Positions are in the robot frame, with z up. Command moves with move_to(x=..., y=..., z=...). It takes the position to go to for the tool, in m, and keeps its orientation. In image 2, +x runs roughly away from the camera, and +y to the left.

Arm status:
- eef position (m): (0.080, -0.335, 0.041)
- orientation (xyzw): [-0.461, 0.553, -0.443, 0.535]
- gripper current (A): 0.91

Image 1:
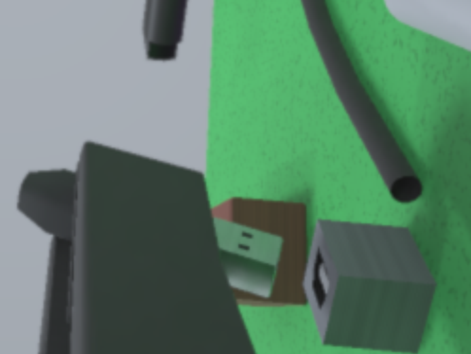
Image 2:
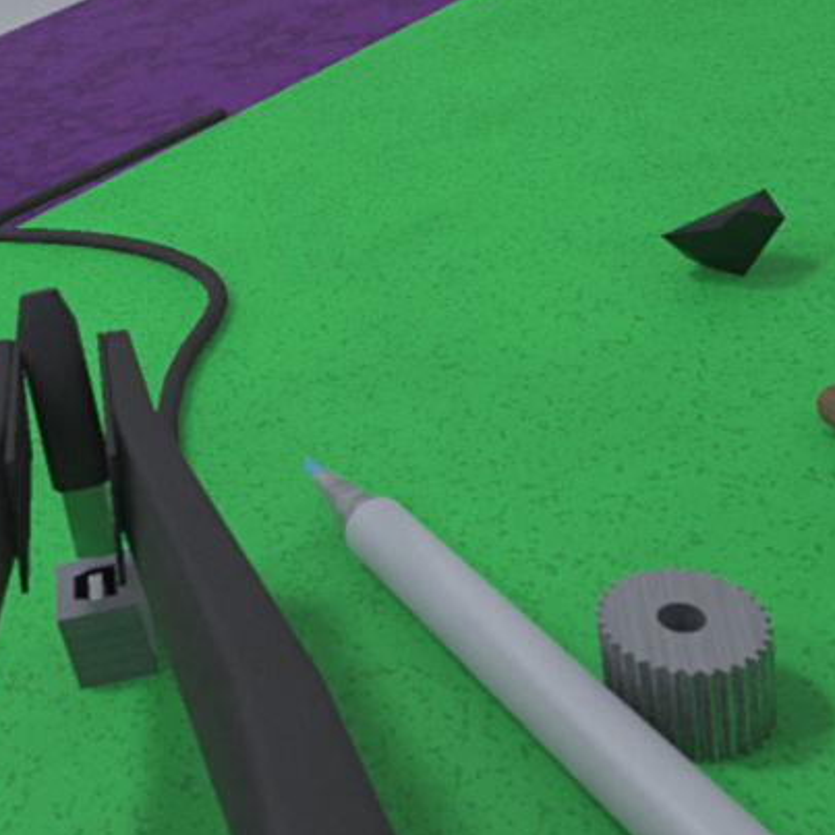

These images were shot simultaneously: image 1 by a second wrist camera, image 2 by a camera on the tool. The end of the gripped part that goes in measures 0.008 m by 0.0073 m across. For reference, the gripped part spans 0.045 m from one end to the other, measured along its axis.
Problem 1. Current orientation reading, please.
[-0.461, 0.553, -0.443, 0.535]
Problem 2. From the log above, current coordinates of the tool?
(0.080, -0.335, 0.041)
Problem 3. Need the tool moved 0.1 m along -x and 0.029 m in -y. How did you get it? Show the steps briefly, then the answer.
Now at (0.080, -0.335, 0.041)
Move by (-0.100, -0.029, 0.000)
x: 0.080 - 0.100 = -0.020
y: -0.335 - 0.029 = -0.364
z: 0.041 + 0.000 = 0.041
=> move_to(x=-0.020, y=-0.364, z=0.041)
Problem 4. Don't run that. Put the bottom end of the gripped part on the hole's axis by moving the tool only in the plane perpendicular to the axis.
move_to(x=0.082, y=-0.332, z=0.041)
